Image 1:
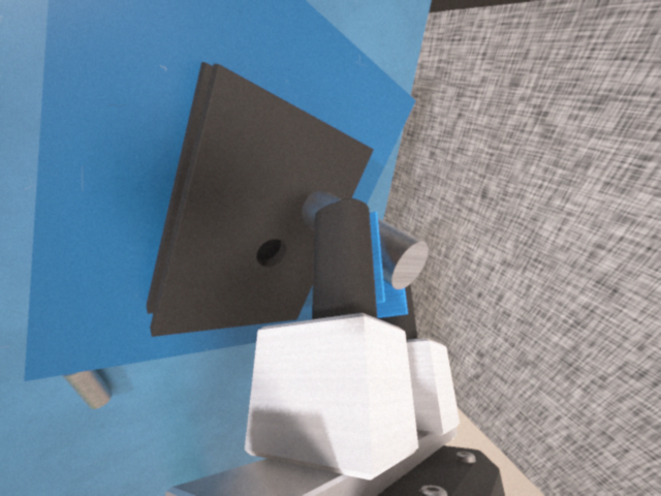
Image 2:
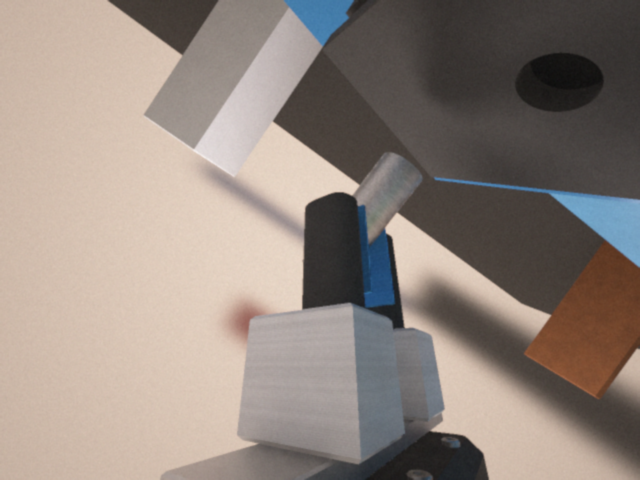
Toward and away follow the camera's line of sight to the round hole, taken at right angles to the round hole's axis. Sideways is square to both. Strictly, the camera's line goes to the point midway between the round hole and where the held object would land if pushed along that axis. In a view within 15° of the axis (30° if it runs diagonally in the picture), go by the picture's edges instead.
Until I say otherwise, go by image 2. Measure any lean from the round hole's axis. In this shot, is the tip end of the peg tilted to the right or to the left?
It's tilted to the right.

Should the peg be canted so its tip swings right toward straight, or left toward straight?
Left

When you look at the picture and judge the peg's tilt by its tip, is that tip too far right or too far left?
The tip is too far right.

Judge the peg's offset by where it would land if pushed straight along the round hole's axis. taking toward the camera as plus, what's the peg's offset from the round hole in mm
-31 mm

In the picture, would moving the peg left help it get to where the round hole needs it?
No

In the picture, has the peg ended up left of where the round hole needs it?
Yes

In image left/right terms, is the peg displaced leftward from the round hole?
Yes
